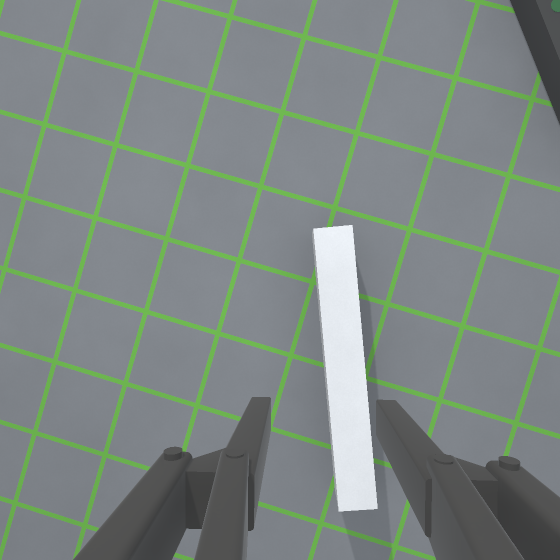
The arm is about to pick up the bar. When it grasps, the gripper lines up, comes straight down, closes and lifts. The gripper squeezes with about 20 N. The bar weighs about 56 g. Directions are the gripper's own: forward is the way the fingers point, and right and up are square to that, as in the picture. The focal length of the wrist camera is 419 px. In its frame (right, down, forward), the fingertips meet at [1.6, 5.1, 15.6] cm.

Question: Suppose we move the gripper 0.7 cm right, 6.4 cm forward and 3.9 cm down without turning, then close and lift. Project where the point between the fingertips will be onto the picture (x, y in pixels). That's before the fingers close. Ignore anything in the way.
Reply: [327, 449]

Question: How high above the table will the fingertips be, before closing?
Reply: 1.3 cm

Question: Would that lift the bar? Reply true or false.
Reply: false

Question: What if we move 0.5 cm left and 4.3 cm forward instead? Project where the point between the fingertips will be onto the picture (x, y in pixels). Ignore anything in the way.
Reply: [306, 385]

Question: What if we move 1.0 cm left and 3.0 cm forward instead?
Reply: [295, 393]
